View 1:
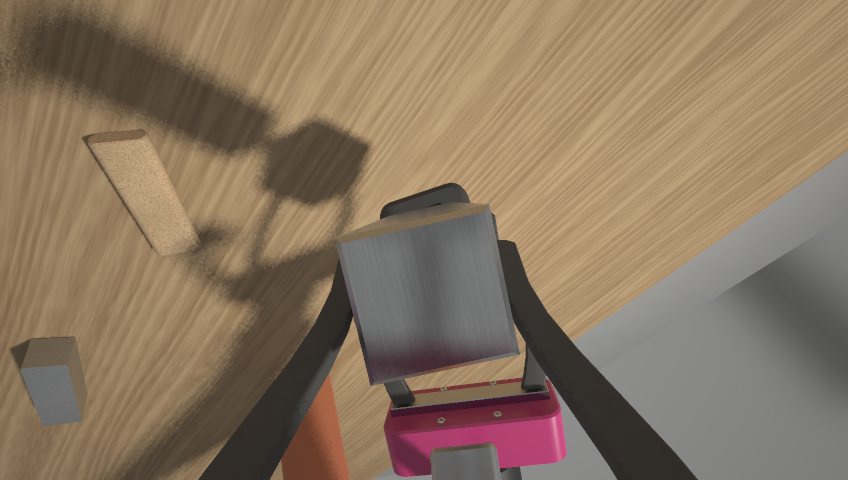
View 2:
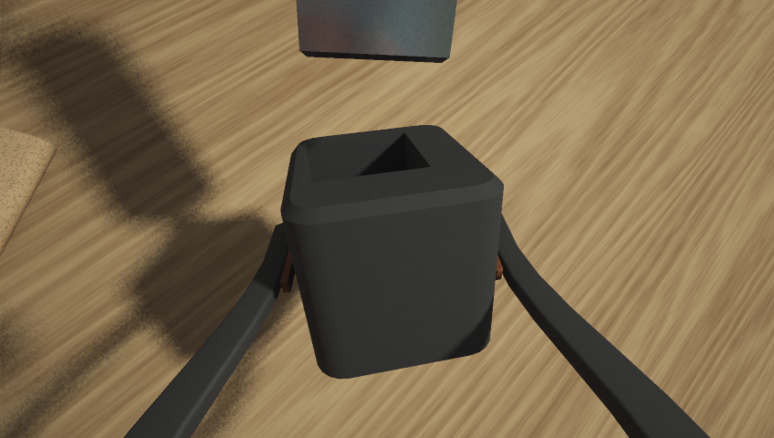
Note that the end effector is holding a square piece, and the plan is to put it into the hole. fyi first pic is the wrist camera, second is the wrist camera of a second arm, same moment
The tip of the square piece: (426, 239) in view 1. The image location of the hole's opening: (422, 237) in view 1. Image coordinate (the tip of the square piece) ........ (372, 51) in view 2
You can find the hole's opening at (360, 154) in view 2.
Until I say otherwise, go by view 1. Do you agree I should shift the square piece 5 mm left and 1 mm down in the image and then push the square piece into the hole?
Not yet. Tilt the square piece's rear end 7 degrees left, pivoting on its tip. Turn it 6 degrees counterclockwise, as seen from its rear end. Then make that move, and slide it straight in.

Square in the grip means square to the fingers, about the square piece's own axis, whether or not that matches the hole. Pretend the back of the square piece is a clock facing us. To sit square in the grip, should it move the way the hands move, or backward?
It should move the way the hands move, 10°.

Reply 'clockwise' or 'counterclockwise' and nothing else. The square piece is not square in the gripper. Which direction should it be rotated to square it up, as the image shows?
clockwise
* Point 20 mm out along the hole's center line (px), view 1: (416, 241)
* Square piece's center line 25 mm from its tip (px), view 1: (426, 245)
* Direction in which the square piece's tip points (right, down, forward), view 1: [0.00, -0.10, 1.00]
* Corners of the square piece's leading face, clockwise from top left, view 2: (319, 42), (421, 47), (441, 63), (306, 56)
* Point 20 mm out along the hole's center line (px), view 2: (351, 73)
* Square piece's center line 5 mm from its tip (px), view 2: (373, 27)
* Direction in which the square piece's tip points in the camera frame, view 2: [-0.05, 0.86, 0.52]
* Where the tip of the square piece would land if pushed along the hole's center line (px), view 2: (381, 152)
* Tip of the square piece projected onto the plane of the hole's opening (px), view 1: (432, 236)

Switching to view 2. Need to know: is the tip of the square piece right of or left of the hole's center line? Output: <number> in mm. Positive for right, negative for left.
5

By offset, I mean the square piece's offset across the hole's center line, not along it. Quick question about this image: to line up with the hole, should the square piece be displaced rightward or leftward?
It should be displaced leftward.

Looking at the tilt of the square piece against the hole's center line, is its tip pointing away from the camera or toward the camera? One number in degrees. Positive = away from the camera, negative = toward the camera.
2
